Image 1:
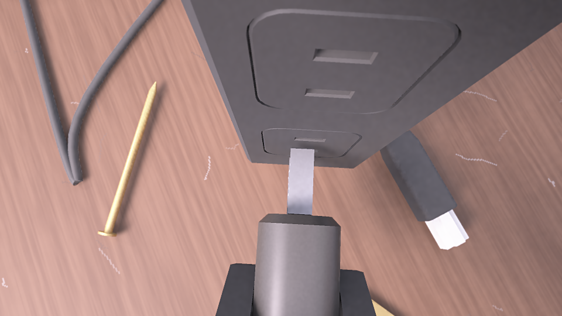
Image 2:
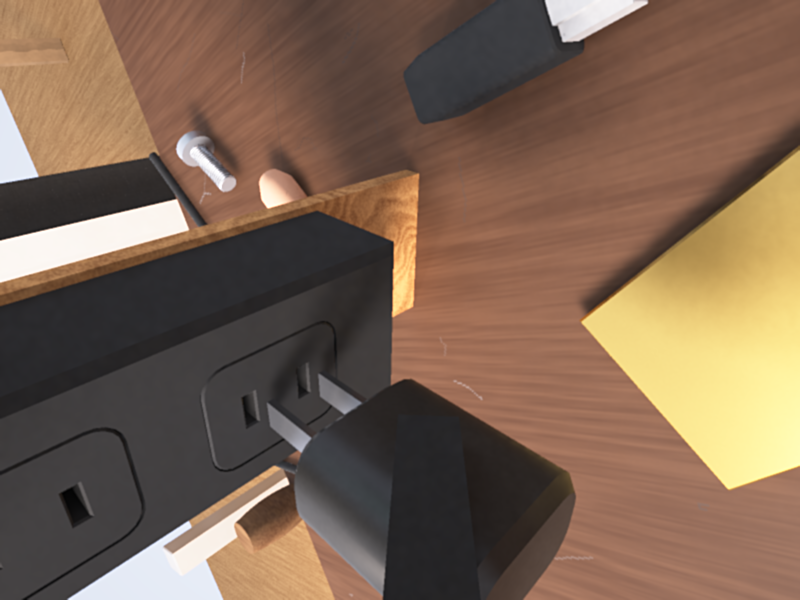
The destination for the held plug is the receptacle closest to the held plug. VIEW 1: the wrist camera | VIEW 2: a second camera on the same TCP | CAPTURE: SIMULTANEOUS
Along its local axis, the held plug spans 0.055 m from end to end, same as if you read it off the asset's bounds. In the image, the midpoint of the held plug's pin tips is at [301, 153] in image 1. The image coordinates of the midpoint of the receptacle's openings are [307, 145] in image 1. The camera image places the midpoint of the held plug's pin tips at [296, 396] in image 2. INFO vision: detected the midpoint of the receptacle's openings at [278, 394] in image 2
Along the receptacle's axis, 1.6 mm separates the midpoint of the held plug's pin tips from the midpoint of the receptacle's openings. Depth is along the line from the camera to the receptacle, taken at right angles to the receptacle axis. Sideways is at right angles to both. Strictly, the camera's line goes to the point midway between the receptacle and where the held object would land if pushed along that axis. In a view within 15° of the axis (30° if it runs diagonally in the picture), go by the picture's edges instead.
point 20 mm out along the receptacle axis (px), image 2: [344, 445]
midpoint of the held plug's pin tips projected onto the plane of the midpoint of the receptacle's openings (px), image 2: [292, 393]
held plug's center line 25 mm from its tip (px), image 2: [382, 461]

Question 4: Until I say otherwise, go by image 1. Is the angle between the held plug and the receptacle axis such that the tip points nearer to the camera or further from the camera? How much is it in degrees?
0°
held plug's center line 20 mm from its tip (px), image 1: [297, 223]
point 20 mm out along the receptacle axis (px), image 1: [304, 217]

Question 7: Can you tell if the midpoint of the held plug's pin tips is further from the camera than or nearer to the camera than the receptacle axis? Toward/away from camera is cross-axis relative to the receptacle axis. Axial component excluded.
further

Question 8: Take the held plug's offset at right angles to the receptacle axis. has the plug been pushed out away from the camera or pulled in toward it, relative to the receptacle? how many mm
pushed out away from the camera, 3 mm
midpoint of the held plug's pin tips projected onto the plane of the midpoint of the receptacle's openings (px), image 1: [301, 147]

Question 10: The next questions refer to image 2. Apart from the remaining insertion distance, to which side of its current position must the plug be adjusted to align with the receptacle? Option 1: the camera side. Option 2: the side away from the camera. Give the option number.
1

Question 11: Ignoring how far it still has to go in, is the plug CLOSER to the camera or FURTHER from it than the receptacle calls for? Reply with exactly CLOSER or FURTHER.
FURTHER
